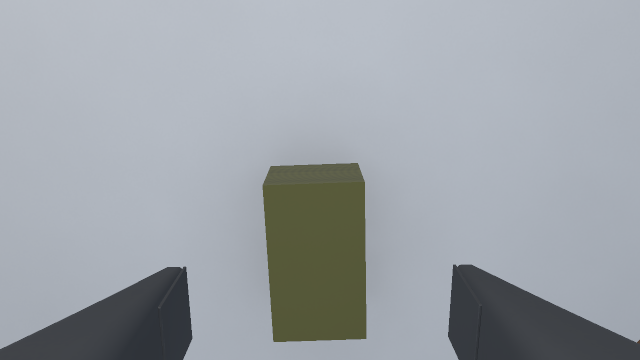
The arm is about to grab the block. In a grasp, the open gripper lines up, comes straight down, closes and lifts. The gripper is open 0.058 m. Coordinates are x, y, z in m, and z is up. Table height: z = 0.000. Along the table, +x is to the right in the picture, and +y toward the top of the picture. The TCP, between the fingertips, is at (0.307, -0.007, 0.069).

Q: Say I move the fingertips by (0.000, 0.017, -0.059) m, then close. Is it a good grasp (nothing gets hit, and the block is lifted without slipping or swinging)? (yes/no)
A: yes

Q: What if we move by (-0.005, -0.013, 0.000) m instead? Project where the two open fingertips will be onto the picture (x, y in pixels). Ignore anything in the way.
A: (170, 354) and (423, 352)

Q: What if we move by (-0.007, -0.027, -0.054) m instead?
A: (215, 293) and (382, 292)

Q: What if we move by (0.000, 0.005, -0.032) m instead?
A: (217, 231) and (421, 229)
